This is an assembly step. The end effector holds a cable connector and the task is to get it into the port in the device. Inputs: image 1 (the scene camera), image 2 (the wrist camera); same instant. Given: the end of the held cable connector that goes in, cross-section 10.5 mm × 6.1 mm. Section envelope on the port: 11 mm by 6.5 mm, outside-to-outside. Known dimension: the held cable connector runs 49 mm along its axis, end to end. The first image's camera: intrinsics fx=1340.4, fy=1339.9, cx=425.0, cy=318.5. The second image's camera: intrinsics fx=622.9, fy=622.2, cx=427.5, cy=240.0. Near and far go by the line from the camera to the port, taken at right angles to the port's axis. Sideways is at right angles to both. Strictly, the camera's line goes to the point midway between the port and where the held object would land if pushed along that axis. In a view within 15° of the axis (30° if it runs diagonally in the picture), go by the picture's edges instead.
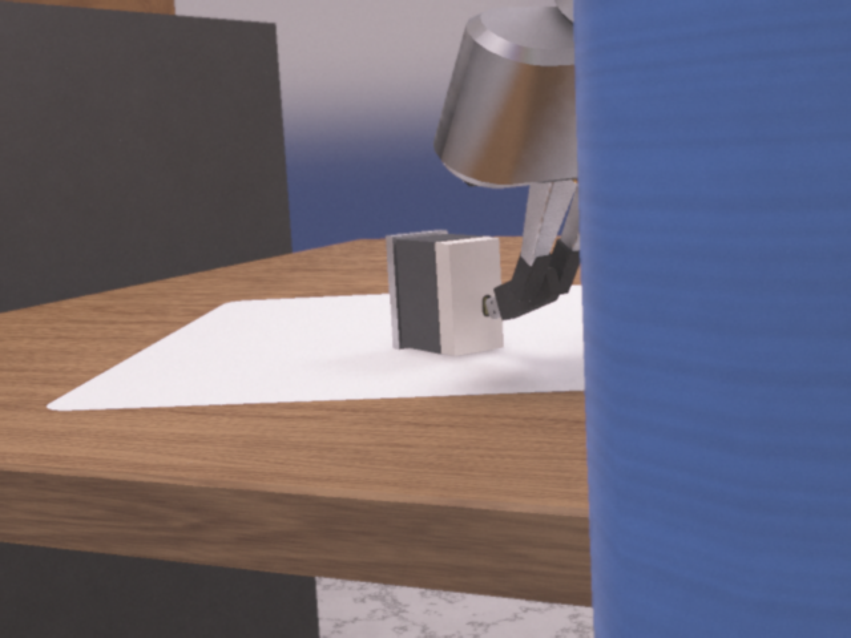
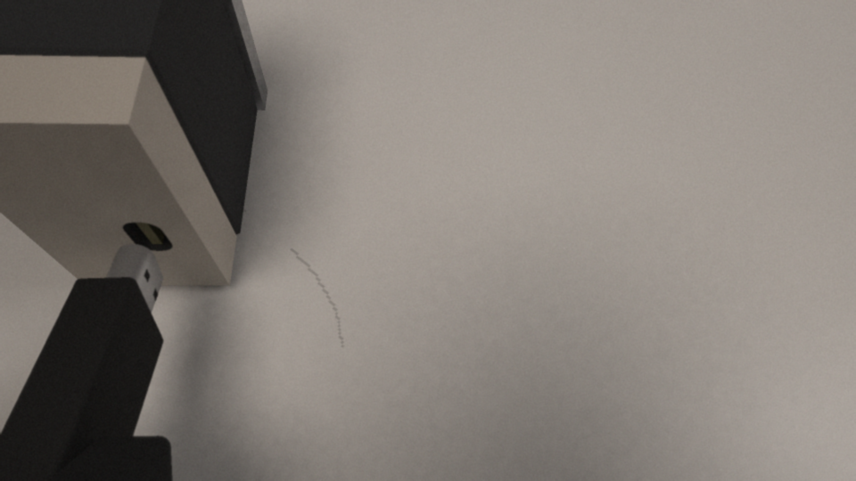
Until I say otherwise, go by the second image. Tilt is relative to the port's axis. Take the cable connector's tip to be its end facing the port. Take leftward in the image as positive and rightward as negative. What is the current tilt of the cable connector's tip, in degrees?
-7°

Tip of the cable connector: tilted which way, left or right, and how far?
7° to the right

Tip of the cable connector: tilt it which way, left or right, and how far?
7° to the left

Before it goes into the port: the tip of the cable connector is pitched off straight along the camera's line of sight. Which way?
Away from the lens

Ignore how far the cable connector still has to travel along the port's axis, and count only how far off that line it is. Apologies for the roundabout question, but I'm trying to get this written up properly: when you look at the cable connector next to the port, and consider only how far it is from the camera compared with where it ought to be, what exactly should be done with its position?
Move it closer to the camera

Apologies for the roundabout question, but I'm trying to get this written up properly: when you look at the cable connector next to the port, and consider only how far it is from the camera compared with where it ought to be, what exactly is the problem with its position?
It's too far from the camera

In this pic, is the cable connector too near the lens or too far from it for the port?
Too far
